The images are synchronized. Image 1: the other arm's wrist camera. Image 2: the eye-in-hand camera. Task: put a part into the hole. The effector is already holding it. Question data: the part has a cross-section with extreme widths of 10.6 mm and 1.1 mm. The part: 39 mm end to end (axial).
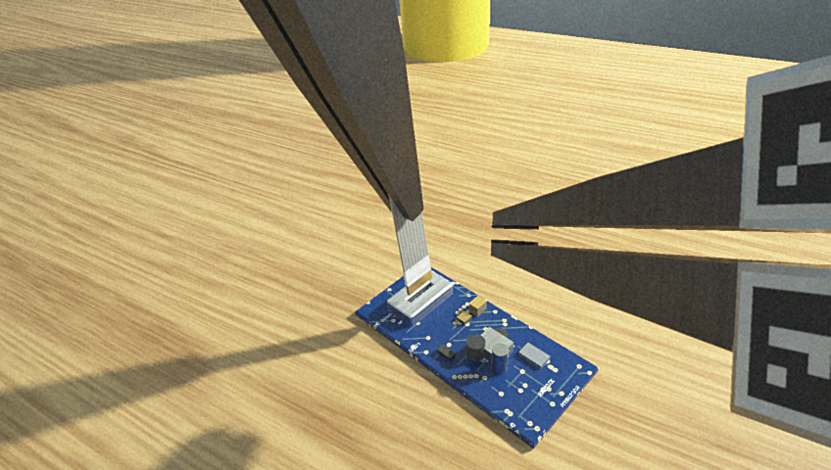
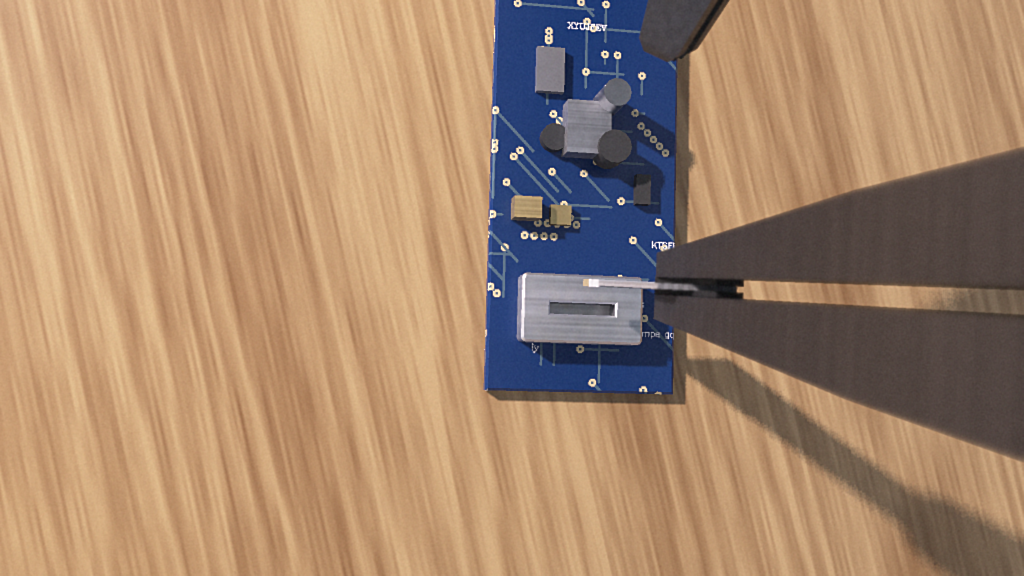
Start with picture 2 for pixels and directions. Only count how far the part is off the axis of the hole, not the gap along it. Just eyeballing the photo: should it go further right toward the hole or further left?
It should go further left.
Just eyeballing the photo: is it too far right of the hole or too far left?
It's too far right.
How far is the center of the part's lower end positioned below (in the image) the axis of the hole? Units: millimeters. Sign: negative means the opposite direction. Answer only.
-3.7
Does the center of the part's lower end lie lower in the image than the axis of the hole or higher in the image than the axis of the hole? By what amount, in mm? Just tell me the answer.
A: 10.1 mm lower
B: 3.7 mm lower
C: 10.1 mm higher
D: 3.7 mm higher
D
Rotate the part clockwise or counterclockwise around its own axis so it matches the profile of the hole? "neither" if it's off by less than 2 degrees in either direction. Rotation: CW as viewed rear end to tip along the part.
neither
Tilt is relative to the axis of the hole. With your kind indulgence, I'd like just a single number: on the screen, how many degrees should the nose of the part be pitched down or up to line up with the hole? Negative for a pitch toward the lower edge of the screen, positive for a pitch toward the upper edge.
-5°
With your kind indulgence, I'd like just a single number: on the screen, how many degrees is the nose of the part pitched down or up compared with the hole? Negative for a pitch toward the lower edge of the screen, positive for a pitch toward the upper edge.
+5°
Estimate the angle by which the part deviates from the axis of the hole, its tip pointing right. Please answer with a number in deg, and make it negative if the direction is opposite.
-1
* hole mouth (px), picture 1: (420, 291)
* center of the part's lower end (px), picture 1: (420, 286)
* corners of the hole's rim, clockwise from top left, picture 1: (406, 299), (429, 281), (433, 284), (410, 302)
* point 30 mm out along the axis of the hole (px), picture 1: (414, 222)
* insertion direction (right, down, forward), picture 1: [0.06, 0.77, 0.63]
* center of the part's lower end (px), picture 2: (614, 283)
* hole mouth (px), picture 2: (583, 308)
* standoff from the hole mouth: 7.6 mm
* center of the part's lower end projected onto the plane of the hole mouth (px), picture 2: (603, 287)
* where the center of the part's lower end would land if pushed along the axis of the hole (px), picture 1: (421, 302)
